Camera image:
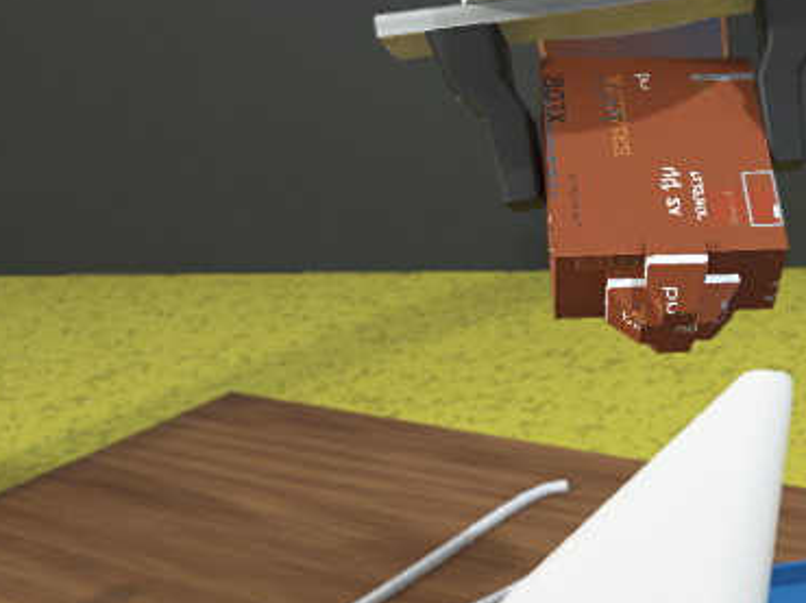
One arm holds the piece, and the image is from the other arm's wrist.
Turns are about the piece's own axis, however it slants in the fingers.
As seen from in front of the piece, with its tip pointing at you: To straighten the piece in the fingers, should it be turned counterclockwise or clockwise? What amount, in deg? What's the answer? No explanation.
Counterclockwise, 10°
